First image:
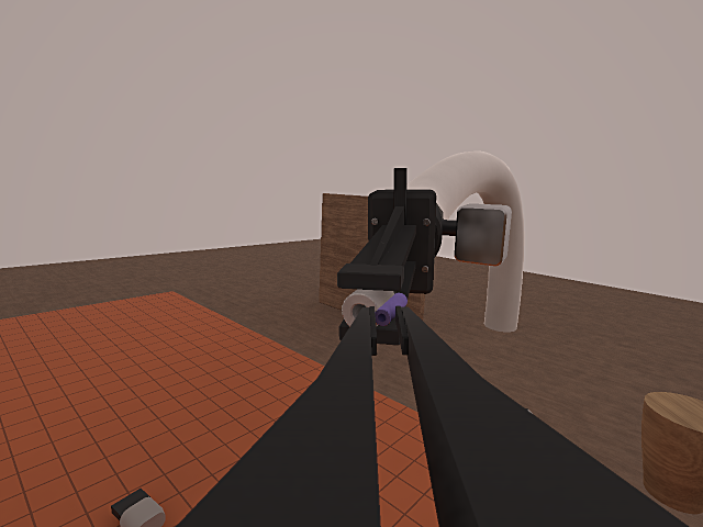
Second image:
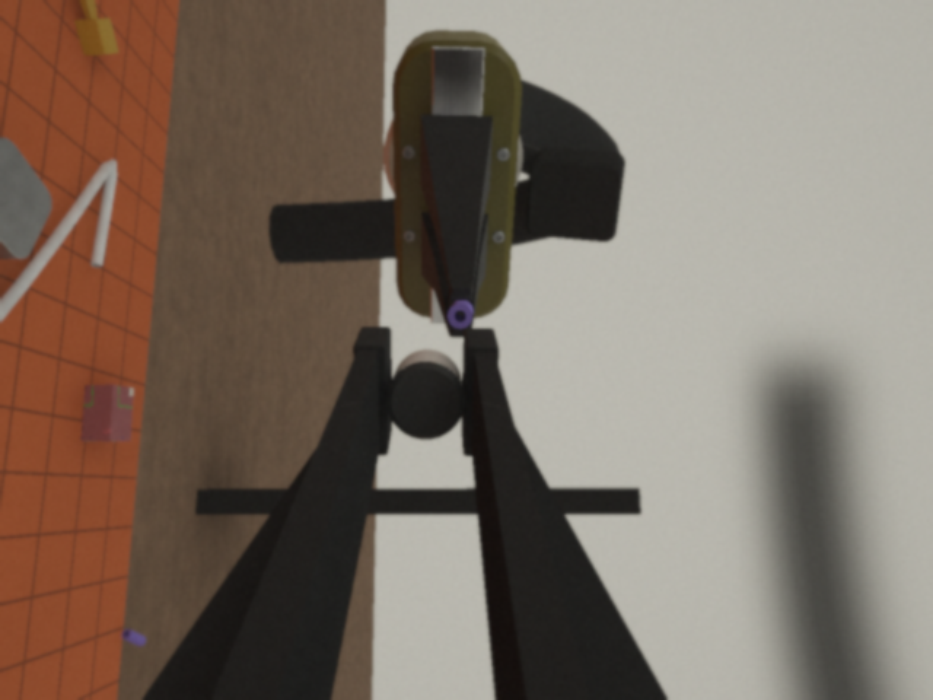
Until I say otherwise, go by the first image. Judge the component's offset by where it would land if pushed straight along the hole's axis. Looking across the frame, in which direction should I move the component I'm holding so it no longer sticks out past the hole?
To the left.

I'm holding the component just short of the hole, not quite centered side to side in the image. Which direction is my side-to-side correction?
Leftward.

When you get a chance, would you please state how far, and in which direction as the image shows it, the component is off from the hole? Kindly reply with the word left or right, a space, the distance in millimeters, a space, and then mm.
right 16.2 mm

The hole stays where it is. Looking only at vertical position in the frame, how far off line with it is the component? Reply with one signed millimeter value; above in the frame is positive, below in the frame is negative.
+8.1 mm

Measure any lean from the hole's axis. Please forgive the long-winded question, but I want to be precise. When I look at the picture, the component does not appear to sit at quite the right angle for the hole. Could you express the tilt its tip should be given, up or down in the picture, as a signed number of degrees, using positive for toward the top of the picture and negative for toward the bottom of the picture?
+3°
